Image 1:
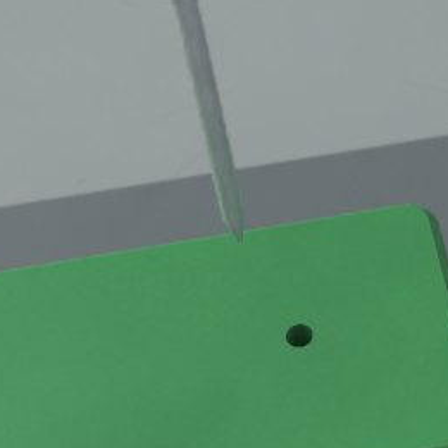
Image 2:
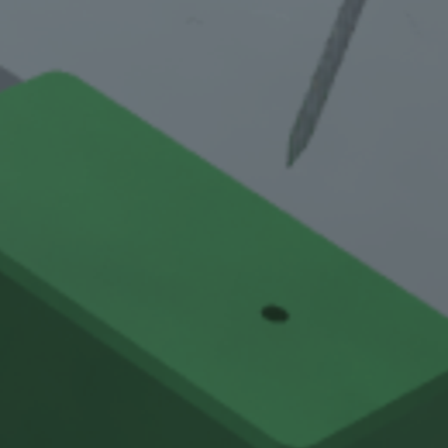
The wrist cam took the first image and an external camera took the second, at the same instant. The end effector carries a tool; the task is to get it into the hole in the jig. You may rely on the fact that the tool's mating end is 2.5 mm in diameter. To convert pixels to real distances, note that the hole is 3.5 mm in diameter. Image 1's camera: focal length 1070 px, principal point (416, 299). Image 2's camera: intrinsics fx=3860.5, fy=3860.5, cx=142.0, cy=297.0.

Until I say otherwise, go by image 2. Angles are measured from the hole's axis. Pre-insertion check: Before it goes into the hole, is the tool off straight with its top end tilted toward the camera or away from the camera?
Its top end is tilted 13° away from the camera.
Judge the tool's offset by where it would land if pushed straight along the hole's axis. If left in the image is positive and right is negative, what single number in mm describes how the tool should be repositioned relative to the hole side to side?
-2.4 mm
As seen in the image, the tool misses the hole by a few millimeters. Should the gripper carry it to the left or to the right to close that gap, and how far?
To the right, 2.4 mm
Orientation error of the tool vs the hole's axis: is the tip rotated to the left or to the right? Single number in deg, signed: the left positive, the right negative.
8
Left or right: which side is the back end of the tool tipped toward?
Right
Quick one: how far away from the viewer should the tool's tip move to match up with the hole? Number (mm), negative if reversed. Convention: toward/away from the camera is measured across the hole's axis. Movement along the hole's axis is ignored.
-4.4
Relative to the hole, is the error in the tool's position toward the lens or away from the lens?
Away from the lens
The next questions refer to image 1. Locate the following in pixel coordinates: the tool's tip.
(240, 243)
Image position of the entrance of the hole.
(299, 335)
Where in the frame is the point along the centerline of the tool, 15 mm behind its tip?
(214, 131)
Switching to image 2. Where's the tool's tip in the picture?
(287, 167)
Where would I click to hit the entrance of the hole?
(274, 314)
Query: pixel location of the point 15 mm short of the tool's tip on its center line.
(332, 54)
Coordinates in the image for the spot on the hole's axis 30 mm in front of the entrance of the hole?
(323, 105)
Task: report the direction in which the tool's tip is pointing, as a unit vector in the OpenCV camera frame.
[-0.34, 0.87, 0.37]
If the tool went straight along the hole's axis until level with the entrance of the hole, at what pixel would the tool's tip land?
(260, 289)
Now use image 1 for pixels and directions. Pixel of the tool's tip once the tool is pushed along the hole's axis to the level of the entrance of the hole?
(262, 326)
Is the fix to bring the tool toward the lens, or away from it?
Toward the lens, 2.6 mm.
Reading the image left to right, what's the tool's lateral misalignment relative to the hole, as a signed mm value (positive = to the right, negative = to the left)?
-4.3 mm
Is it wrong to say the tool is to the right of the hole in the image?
Yes
